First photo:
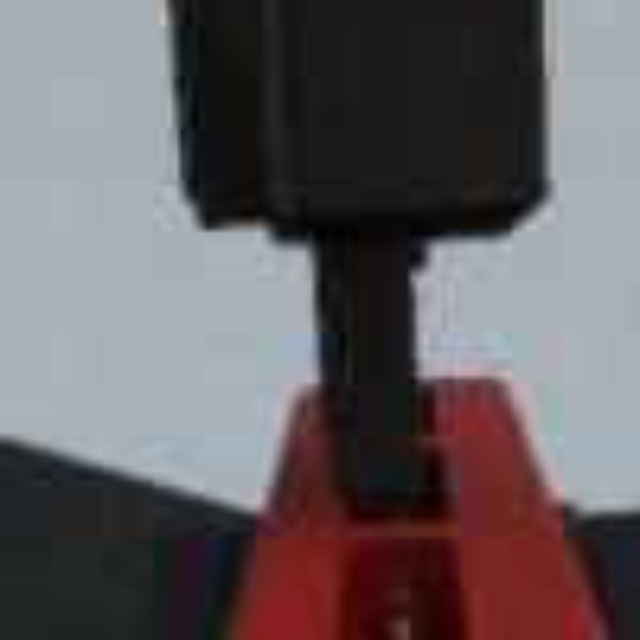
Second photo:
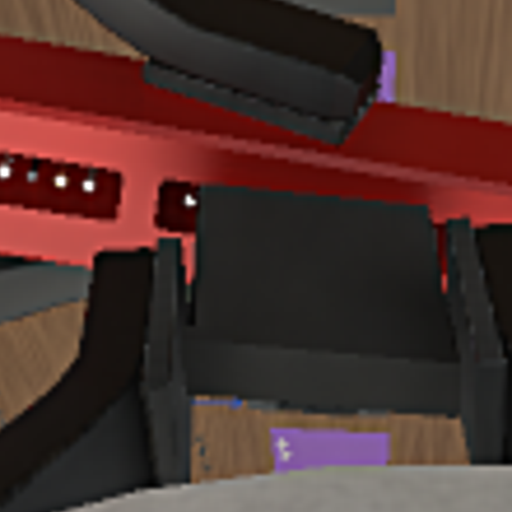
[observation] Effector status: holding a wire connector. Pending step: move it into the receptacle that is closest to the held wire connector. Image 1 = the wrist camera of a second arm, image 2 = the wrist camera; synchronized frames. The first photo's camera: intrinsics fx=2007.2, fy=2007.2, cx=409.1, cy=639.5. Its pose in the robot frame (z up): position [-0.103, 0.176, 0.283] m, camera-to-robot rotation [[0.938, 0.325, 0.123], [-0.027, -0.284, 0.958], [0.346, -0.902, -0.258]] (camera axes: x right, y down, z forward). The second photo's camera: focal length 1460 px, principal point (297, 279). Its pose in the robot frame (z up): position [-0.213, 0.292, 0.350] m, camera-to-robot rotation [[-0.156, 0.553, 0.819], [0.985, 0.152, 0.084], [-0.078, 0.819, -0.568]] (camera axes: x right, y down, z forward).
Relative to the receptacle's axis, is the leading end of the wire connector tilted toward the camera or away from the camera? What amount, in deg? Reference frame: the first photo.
toward, 1.3°

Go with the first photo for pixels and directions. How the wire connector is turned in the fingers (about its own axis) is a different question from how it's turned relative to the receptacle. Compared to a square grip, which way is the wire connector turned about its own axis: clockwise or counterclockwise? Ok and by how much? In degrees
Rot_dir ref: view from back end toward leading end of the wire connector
clockwise, 11.1°

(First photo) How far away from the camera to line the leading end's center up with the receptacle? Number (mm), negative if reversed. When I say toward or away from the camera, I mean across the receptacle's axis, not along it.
-4

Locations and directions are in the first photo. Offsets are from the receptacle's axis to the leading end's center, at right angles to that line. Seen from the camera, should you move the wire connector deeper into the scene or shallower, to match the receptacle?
Shallower

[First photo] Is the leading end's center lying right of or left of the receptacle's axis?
left

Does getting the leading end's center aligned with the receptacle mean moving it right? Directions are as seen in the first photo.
yes

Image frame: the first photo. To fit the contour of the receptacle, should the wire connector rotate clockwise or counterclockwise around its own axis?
clockwise
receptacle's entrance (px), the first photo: (397, 483)
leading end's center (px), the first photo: (368, 467)
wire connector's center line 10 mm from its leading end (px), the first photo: (360, 314)
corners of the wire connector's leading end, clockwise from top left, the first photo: (322, 442), (398, 437), (424, 496), (333, 502)
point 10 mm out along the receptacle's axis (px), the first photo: (389, 326)
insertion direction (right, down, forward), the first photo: [0.05, 0.96, 0.27]
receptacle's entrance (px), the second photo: (273, 222)
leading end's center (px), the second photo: (312, 215)
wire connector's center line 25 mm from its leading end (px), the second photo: (321, 357)
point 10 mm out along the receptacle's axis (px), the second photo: (272, 274)
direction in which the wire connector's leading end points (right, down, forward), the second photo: [-0.03, -0.55, 0.84]
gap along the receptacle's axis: 0 mm
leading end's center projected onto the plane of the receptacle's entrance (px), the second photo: (312, 213)
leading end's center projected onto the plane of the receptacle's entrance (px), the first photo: (369, 473)

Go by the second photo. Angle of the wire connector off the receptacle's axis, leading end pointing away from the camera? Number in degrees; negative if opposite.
-0.3

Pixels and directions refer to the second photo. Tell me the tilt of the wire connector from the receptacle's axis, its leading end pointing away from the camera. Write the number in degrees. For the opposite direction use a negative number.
-0.3
